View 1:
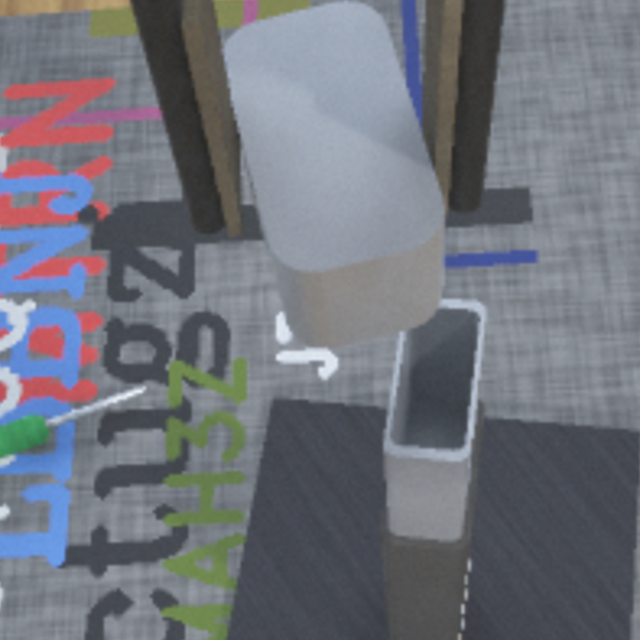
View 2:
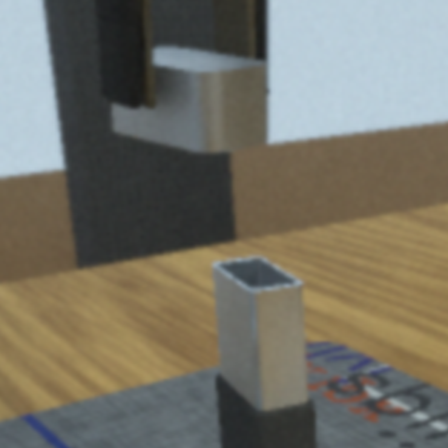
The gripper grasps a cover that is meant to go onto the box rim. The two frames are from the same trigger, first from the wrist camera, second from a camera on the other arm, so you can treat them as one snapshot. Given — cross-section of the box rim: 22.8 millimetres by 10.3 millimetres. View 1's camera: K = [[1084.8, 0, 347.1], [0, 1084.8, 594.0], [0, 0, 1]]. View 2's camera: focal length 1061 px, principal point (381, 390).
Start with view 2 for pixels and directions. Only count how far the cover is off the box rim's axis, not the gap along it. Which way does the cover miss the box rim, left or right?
left

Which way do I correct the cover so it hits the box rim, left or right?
right

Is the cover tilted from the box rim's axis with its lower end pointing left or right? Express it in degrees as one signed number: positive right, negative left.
-1

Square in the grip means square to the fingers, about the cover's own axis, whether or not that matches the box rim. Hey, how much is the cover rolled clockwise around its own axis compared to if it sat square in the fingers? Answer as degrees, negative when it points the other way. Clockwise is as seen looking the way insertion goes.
-10

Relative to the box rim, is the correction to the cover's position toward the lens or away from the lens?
Away from the lens

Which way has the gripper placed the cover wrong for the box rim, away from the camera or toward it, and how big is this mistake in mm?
Toward the camera, 3 mm.

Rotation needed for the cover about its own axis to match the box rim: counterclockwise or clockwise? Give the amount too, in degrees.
22 degrees clockwise

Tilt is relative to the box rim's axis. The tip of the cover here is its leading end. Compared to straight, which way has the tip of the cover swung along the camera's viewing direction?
Away from the camera

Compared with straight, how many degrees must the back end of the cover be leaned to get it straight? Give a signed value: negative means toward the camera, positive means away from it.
+3°
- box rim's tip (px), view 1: (436, 376)
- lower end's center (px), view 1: (339, 221)
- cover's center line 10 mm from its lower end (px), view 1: (331, 152)
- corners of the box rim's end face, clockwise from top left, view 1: (405, 295), (487, 301), (469, 462), (382, 454)
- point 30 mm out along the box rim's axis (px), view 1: (440, 203)
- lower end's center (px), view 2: (190, 136)
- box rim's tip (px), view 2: (255, 273)
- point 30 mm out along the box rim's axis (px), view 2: (245, 107)
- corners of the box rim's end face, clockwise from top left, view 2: (209, 263), (259, 256), (305, 283), (251, 292)
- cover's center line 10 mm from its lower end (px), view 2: (186, 76)
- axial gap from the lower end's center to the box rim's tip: 26 mm
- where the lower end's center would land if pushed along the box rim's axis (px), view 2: (202, 280)
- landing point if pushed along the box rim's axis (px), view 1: (353, 366)

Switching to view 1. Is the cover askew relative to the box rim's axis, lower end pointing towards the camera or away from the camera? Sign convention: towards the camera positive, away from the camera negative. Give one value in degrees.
-4
